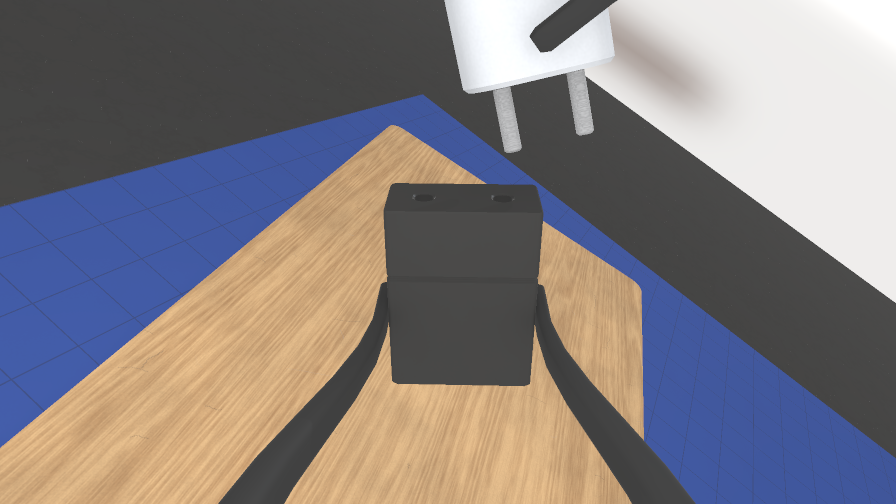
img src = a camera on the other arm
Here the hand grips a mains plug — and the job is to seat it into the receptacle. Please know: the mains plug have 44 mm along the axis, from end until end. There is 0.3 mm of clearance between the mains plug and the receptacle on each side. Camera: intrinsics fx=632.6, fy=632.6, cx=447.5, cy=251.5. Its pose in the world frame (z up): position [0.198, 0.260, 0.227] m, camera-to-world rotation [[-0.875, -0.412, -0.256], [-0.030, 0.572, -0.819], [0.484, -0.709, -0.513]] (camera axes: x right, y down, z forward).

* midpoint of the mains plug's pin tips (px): [549, 142]
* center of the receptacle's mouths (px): [463, 197]
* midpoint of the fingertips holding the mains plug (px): [516, 20]
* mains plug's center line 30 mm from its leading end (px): [527, 18]
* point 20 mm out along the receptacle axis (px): [464, 115]
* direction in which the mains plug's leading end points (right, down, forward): [0.22, 0.94, 0.26]
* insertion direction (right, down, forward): [0.00, 0.88, 0.47]
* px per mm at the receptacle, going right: 4.1
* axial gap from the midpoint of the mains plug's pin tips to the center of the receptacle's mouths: 9.8 mm

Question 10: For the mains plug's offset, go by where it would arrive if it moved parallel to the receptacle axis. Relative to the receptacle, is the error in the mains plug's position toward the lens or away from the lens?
Away from the lens

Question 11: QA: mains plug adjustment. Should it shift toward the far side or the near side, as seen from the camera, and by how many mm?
Near side, 13.9 mm

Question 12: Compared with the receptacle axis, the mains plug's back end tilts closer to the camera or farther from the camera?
farther

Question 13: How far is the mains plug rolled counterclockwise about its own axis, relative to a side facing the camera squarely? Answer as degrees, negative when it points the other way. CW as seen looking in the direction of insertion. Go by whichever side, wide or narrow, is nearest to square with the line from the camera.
17

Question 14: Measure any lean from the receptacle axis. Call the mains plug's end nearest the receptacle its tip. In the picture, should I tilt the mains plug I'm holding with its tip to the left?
Yes

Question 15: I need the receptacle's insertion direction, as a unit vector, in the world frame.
[-0.48, 0.12, -0.87]

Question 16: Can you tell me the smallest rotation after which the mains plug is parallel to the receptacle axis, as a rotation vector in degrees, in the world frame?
[-11, -13, 4]

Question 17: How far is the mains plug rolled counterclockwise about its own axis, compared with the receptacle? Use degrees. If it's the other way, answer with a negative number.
12

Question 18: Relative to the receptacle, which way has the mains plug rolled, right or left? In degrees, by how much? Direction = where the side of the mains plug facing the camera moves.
right, 12°
